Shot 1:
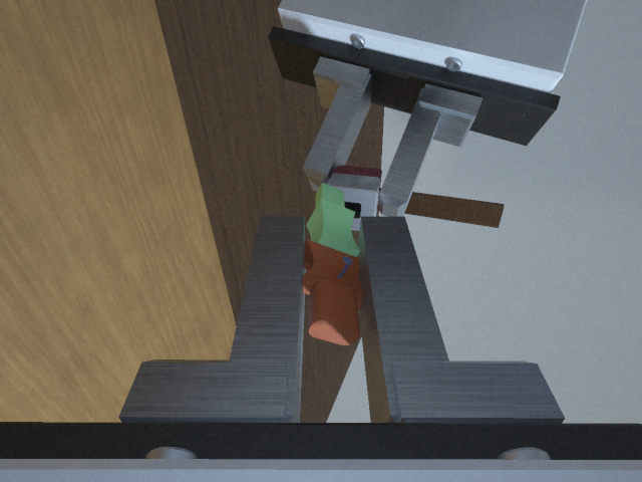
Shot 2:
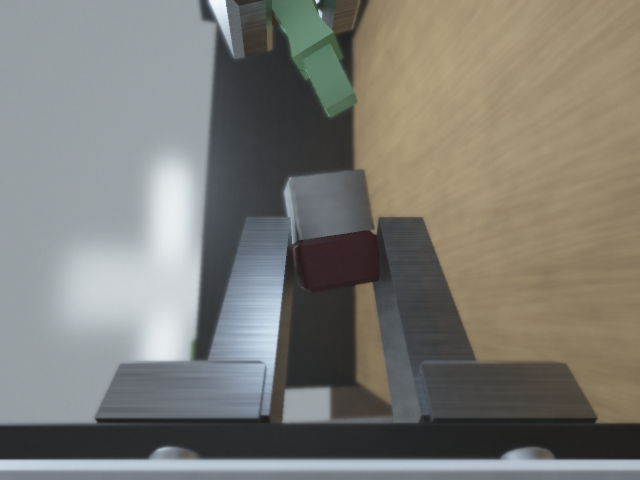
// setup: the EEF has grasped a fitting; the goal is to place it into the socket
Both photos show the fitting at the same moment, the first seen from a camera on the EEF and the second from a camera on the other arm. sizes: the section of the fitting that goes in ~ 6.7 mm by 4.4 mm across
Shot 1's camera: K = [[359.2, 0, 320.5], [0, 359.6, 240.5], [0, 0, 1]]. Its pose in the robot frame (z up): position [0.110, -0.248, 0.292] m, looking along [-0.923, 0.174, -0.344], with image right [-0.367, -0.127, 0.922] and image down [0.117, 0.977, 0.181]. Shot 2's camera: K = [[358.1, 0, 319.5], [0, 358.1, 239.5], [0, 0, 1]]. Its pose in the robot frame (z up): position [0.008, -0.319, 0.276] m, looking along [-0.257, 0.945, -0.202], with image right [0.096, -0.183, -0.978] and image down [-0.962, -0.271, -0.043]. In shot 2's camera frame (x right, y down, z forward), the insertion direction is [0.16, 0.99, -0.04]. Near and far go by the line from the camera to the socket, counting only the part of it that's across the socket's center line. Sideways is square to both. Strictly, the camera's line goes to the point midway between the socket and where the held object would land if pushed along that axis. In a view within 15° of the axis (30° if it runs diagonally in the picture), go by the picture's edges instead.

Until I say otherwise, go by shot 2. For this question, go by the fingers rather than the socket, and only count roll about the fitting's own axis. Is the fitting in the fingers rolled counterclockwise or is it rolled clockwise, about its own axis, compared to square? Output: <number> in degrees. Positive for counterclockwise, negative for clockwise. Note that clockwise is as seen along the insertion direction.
-25
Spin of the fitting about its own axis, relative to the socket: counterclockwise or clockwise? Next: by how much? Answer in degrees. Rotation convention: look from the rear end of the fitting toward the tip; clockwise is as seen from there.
Clockwise, 25°
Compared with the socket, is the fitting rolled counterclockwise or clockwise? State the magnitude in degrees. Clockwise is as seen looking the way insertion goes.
Clockwise, 25°
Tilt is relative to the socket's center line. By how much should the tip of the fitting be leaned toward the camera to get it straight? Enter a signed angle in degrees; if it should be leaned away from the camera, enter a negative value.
-8°
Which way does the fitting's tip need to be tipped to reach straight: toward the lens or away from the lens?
Away from the lens, by 8°.
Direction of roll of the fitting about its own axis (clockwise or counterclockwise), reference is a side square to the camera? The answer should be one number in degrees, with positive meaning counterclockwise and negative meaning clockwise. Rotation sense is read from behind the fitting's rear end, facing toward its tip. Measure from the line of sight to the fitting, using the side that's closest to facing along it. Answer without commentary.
0
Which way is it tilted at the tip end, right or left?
right
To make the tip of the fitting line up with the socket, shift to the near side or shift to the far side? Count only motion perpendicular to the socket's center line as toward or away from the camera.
Far side
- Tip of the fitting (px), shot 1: (329, 192)
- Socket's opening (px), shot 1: (349, 209)
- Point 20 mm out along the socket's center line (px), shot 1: (338, 239)
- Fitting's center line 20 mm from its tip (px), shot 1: (331, 238)
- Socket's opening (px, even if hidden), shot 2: (322, 180)
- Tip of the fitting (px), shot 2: (341, 106)
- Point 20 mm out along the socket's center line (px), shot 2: (308, 94)
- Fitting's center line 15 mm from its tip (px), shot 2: (313, 46)
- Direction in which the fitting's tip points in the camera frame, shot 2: [0.39, 0.90, -0.19]
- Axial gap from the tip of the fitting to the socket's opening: 12 mm
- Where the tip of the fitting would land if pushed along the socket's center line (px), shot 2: (351, 166)
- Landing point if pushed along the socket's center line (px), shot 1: (337, 178)
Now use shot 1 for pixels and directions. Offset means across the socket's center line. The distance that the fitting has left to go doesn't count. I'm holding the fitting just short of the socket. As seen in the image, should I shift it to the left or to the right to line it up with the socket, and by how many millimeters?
To the right, 7 mm
